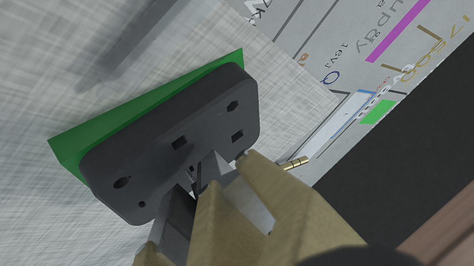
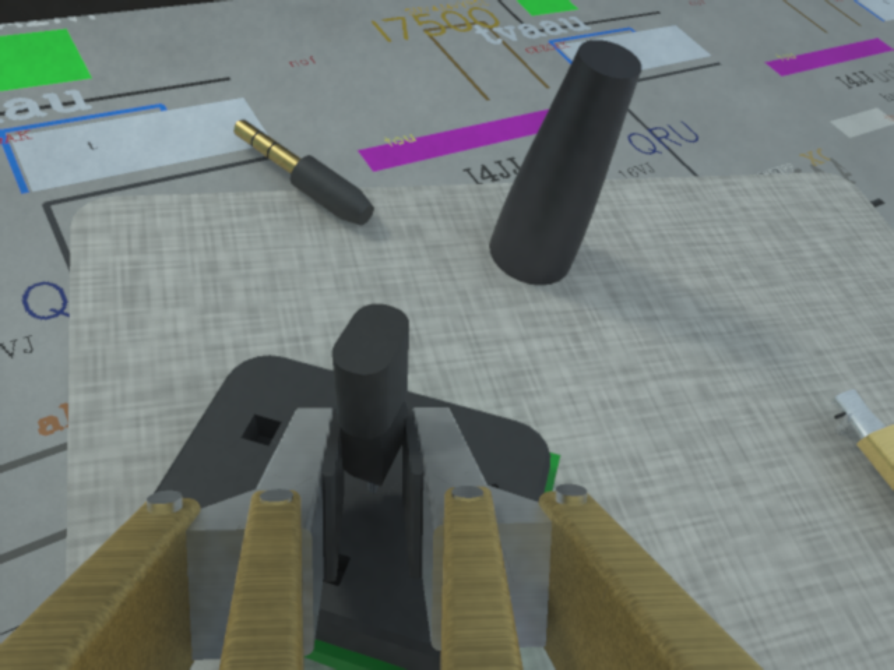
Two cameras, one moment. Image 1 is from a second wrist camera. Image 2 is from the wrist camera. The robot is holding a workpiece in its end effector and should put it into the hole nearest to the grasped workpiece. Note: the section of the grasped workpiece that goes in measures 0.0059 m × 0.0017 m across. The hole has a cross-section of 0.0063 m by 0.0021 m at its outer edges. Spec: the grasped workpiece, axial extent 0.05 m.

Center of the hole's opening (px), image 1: (191, 168)
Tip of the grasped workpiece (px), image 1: (185, 170)
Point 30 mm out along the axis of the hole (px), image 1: (229, 215)
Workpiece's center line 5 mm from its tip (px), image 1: (192, 177)
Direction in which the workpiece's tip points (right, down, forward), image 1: [-0.62, -0.66, 0.42]
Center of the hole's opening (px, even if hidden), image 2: (374, 462)
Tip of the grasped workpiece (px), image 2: (375, 488)
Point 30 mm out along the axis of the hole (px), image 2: (371, 383)
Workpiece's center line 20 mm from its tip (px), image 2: (374, 437)
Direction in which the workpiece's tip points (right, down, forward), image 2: [-0.06, 0.67, 0.74]
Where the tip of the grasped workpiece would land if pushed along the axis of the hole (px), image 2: (375, 494)
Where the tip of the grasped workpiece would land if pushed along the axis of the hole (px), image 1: (182, 166)
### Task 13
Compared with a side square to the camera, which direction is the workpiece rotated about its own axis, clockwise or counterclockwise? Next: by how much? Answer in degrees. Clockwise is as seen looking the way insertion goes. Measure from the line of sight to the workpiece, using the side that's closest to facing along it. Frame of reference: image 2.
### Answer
26° clockwise
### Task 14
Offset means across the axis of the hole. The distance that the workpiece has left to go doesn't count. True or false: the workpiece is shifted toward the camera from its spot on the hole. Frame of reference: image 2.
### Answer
True
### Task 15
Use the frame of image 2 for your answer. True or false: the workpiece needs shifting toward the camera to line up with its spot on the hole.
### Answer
False
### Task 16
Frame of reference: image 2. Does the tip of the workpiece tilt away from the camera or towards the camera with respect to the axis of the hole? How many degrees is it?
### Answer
1° towards
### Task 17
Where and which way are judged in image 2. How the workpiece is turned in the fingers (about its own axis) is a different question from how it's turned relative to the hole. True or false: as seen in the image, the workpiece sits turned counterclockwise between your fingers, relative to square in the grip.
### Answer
False
